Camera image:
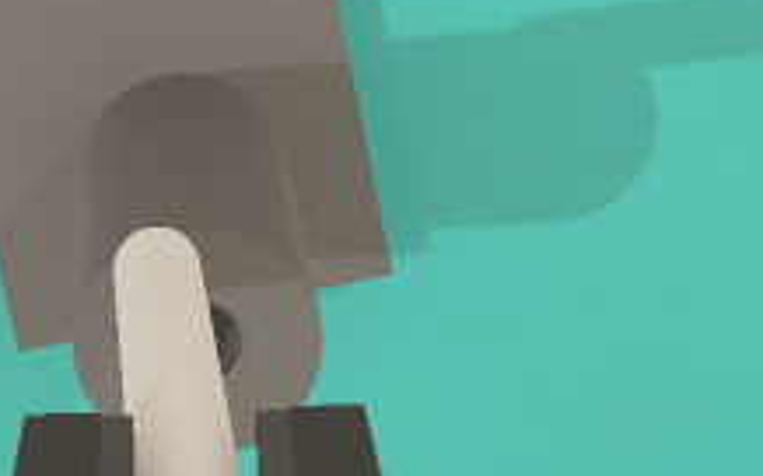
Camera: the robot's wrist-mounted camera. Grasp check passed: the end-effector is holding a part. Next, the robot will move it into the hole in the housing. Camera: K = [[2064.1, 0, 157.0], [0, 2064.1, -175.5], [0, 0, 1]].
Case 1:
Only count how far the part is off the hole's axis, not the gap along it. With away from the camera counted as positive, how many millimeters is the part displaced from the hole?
-8.7 mm
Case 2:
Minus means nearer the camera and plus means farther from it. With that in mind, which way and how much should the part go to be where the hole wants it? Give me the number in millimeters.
+8.7 mm
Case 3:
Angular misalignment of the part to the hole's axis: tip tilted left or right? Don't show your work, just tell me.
left
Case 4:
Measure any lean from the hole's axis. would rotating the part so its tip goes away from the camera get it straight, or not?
no
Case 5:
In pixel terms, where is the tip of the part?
[156, 267]
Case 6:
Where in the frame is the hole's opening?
[198, 345]
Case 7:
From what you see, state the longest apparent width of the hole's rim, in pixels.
89
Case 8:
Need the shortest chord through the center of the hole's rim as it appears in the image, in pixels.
81
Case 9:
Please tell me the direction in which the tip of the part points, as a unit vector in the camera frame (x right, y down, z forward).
[-0.05, -0.17, 0.98]
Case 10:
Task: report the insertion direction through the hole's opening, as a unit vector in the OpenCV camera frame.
[-0.02, -0.23, 0.97]
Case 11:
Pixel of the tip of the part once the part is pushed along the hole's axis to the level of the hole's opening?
[156, 257]
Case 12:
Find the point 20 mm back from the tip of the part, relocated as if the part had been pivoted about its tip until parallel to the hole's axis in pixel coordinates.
[162, 379]
